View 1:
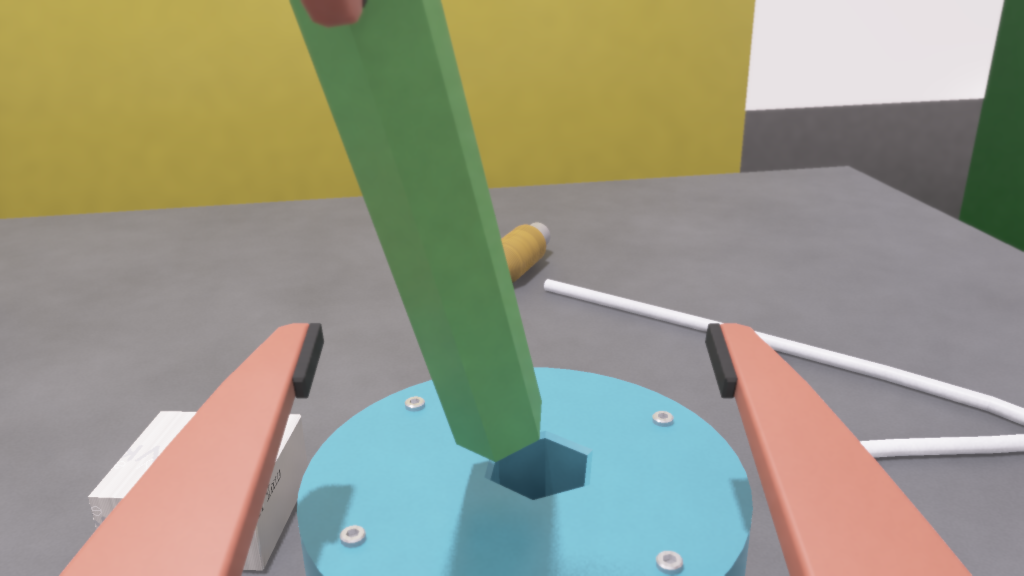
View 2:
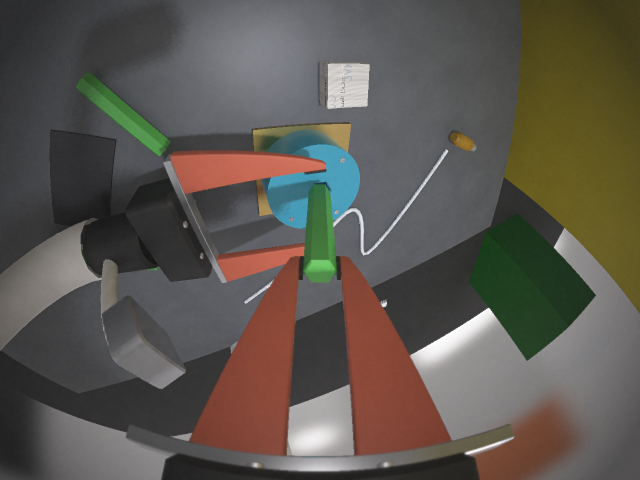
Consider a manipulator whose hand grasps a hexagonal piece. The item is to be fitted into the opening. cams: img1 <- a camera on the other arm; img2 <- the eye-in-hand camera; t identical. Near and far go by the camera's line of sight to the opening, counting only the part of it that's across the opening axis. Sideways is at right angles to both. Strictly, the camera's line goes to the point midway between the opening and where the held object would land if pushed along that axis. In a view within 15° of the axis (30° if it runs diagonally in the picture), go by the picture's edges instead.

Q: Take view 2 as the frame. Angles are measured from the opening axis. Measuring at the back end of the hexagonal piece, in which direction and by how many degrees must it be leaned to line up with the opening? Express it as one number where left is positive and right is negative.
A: -13°
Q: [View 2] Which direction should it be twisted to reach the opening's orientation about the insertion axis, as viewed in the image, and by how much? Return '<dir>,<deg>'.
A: clockwise,2
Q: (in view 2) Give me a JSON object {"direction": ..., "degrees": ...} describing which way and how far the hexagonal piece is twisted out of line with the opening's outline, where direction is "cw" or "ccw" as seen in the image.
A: {"direction": "ccw", "degrees": 2}
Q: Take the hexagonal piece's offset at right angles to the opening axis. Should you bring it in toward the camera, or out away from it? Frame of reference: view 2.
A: Out away from it
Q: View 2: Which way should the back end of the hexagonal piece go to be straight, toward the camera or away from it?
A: Away from the camera, by 17°.
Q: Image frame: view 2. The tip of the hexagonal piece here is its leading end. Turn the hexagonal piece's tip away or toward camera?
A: toward
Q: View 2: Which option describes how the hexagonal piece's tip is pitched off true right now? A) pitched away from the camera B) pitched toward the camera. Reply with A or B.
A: A
